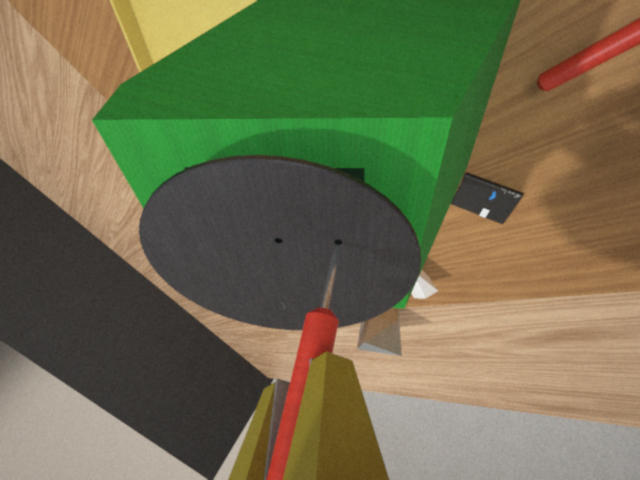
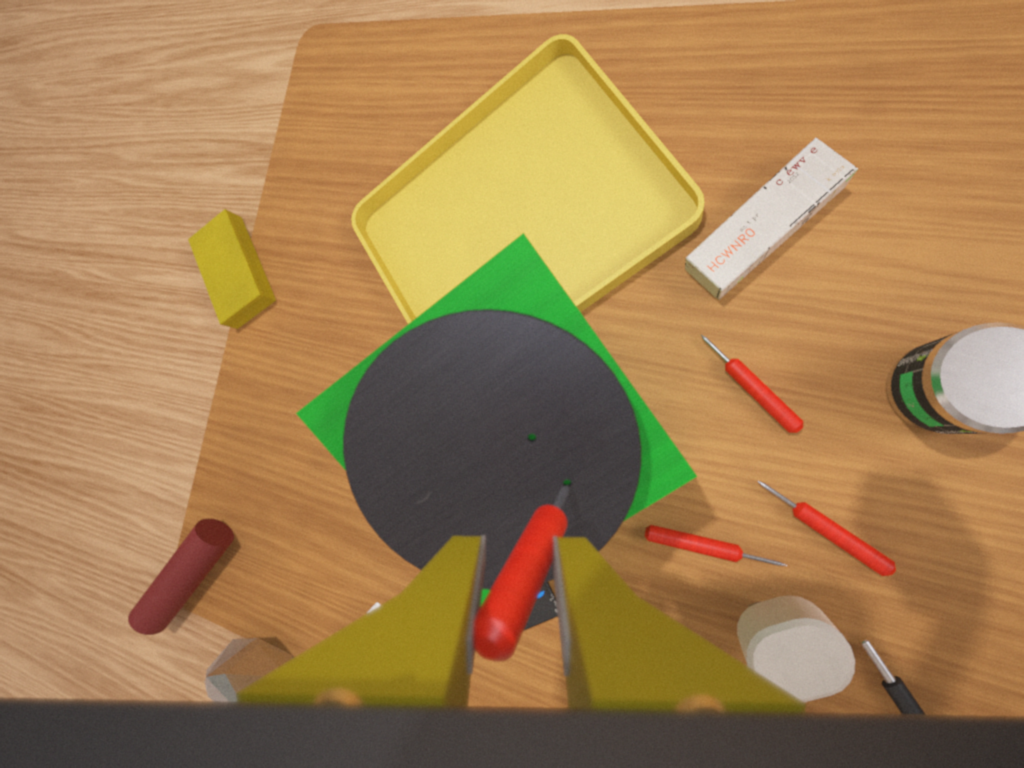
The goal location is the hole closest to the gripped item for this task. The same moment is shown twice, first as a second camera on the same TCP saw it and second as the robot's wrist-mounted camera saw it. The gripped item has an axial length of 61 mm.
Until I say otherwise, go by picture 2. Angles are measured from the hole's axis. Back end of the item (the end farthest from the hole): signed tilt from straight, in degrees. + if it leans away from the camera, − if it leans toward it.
-2°
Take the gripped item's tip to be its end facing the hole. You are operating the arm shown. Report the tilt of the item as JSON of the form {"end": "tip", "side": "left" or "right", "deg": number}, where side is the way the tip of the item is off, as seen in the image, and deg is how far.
{"end": "tip", "side": "right", "deg": 14}
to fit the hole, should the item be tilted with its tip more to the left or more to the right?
left
